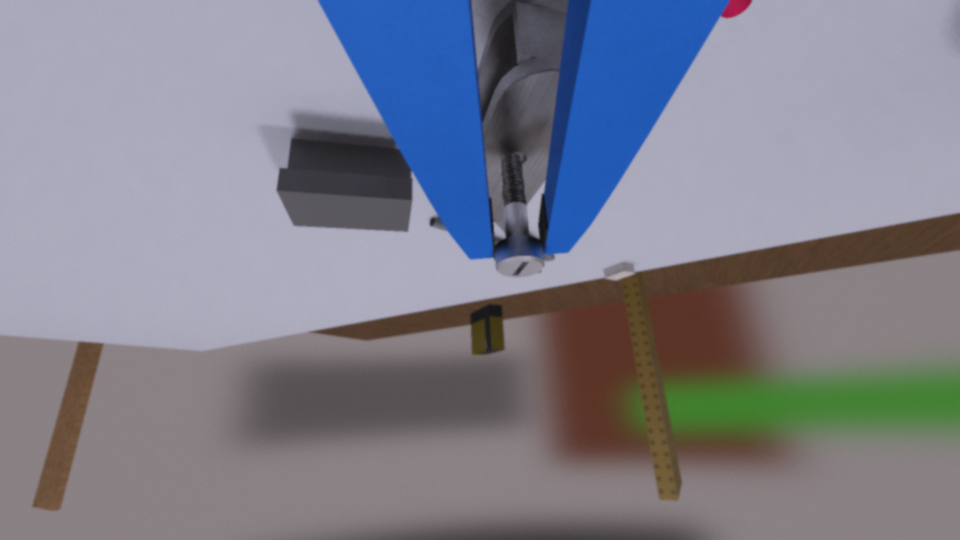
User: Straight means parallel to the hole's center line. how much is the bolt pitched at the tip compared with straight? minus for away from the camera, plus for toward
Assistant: -5°
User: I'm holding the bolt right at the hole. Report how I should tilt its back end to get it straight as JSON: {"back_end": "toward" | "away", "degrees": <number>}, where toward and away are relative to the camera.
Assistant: {"back_end": "away", "degrees": 5}
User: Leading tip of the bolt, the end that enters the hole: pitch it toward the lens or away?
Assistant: Toward the lens
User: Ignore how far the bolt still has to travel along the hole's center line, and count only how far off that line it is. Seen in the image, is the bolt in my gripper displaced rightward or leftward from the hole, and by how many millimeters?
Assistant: Leftward, 1.5 mm
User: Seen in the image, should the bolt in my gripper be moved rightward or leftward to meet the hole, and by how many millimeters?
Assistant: Rightward, 1.5 mm
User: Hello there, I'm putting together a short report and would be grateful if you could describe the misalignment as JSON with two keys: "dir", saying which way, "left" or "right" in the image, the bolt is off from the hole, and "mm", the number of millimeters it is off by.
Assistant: {"dir": "left", "mm": 1.5}
